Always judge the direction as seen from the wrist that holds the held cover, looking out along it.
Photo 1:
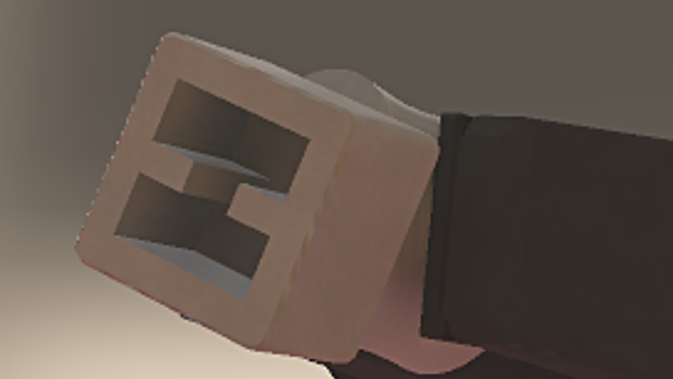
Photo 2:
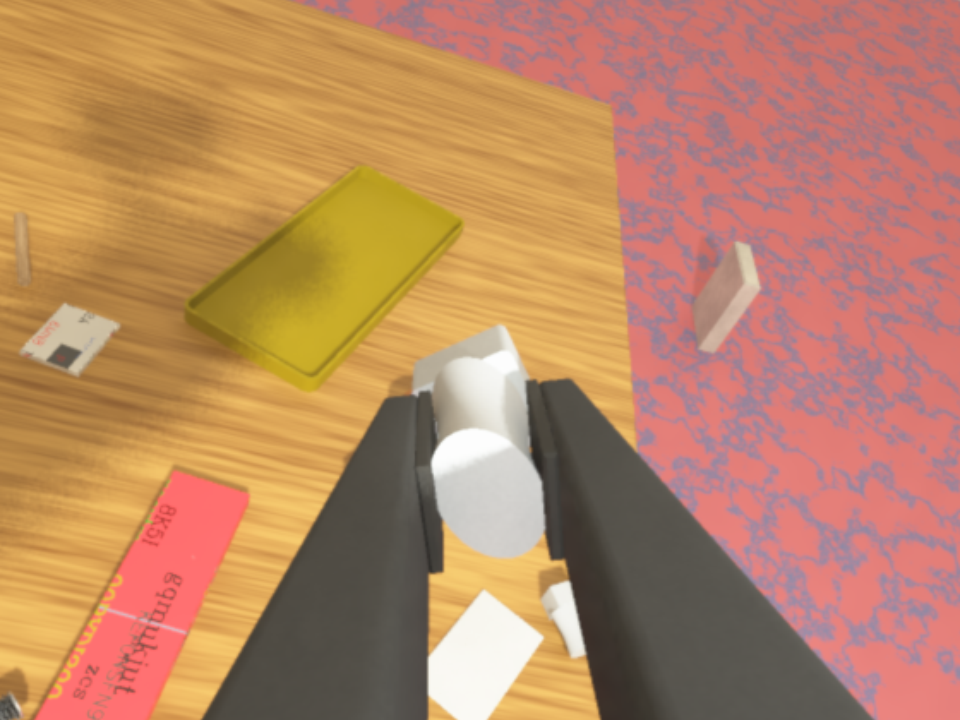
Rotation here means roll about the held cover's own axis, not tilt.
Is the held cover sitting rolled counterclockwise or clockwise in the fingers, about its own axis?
counterclockwise

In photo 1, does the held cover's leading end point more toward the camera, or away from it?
toward

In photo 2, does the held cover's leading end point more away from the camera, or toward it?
away

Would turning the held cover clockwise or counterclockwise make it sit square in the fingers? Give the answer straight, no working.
clockwise
